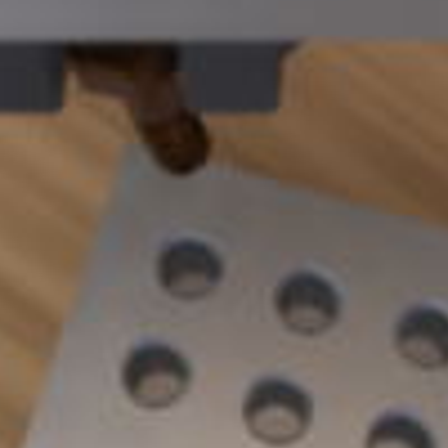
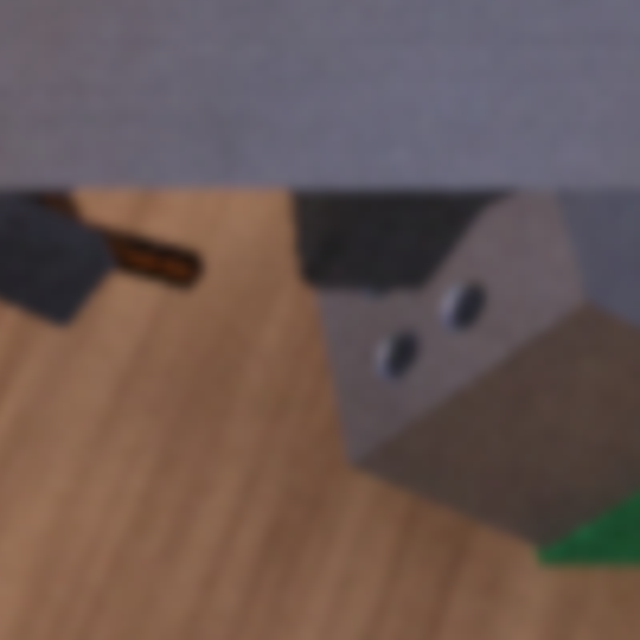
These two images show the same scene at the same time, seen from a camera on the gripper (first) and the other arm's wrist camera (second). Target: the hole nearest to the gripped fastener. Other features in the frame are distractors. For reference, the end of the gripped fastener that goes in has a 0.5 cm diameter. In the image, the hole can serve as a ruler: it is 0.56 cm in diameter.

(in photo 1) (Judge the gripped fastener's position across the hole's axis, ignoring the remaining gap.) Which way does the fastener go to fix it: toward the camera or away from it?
Toward the camera, 1.3 mm.
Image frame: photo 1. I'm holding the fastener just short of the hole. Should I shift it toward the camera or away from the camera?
I should shift it toward the camera.
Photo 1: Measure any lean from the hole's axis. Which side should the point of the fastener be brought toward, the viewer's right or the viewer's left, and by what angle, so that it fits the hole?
The viewer's left, 9°
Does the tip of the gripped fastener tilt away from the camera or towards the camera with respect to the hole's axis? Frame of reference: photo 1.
towards
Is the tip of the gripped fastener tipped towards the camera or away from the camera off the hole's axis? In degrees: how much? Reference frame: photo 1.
towards, 4°
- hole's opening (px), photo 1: (189, 265)
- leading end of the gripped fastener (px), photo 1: (183, 149)
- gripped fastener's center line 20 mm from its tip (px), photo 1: (127, 44)
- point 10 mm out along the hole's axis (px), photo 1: (186, 236)
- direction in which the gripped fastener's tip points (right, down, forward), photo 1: [0.17, 0.45, 0.88]
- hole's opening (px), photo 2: (397, 354)
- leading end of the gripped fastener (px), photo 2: (190, 270)
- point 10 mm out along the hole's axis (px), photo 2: (334, 325)
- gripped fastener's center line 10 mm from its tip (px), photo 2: (123, 252)
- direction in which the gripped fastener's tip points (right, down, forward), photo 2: [0.84, 0.24, 0.49]
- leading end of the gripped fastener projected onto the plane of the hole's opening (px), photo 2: (389, 360)
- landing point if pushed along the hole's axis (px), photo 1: (192, 252)
